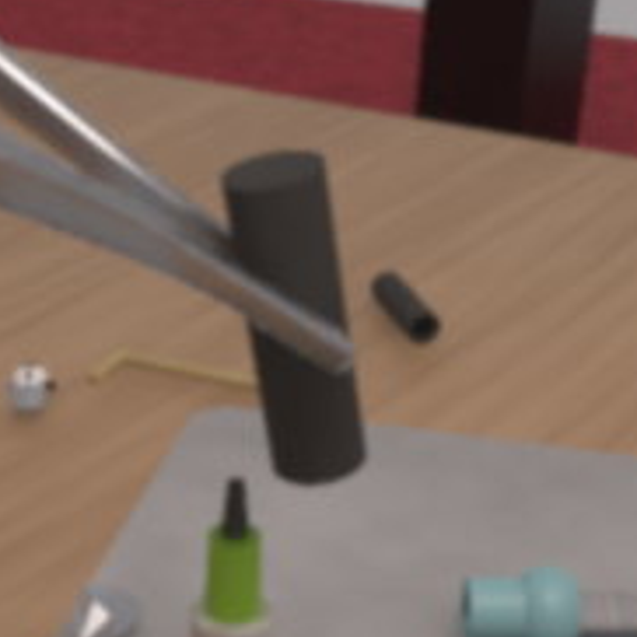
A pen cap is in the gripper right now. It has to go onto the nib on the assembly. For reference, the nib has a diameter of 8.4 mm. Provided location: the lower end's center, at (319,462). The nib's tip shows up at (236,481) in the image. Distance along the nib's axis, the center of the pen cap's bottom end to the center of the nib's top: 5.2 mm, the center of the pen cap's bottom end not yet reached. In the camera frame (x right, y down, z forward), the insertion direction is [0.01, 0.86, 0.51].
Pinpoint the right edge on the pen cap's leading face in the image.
(367,456)

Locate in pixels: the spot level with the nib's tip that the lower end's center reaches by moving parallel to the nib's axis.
(317,495)

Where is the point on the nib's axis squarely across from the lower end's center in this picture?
(237,448)

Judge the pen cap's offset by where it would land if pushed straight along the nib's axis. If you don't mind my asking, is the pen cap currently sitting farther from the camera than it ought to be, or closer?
closer

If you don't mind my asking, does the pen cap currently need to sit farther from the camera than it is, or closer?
farther

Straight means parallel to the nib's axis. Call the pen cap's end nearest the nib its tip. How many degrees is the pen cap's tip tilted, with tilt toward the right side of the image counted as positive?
11°

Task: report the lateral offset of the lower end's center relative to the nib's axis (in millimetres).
11.7 mm
